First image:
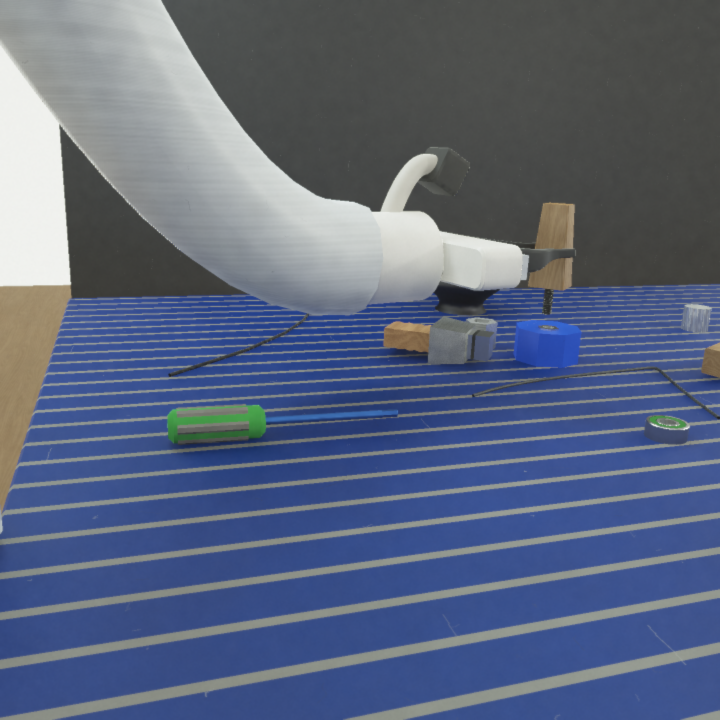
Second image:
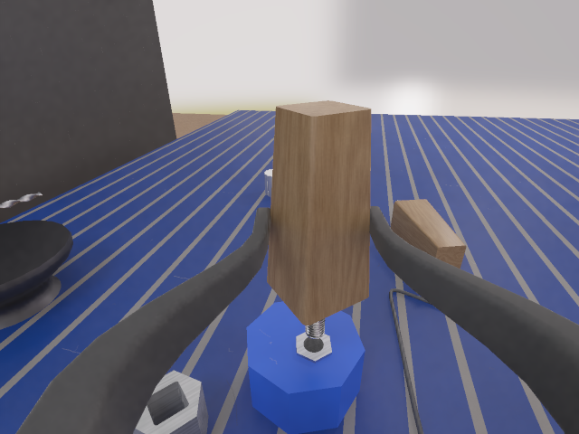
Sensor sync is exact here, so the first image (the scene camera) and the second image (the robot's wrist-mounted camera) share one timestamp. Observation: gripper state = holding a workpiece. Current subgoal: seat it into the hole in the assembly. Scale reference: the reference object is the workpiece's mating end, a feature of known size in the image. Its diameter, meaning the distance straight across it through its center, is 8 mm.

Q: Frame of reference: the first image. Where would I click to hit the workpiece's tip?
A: (546, 314)
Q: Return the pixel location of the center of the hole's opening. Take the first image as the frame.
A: (548, 327)
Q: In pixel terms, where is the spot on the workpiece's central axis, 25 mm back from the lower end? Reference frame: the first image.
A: (549, 283)
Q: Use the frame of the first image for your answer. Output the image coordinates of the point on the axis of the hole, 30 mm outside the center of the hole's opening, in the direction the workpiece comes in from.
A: (552, 291)
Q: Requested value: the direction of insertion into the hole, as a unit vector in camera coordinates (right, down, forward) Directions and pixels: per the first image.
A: [-0.04, 0.96, 0.27]
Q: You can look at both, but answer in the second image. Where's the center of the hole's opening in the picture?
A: (313, 344)
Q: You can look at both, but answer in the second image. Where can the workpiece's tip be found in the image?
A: (314, 331)
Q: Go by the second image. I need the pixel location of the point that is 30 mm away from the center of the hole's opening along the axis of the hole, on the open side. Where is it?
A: (315, 290)
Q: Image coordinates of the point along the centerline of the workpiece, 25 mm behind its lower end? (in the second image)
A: (316, 283)
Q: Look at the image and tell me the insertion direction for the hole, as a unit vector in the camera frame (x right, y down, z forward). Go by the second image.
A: [0.01, 0.89, 0.46]
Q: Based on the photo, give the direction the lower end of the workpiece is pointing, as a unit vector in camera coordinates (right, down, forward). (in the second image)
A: [0.01, 0.89, 0.46]
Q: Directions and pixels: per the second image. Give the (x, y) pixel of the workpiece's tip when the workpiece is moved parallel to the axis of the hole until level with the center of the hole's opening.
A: (314, 351)
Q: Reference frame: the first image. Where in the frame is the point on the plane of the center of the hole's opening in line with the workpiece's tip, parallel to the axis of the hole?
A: (545, 327)
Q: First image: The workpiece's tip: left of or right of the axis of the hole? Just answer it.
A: Left
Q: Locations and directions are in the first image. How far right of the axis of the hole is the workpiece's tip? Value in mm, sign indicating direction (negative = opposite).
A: -2.6
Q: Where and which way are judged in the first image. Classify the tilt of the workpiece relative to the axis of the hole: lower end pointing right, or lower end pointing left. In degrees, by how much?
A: 0.2° left
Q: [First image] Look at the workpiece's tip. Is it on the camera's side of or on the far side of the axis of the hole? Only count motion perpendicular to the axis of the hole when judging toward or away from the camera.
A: Camera's side
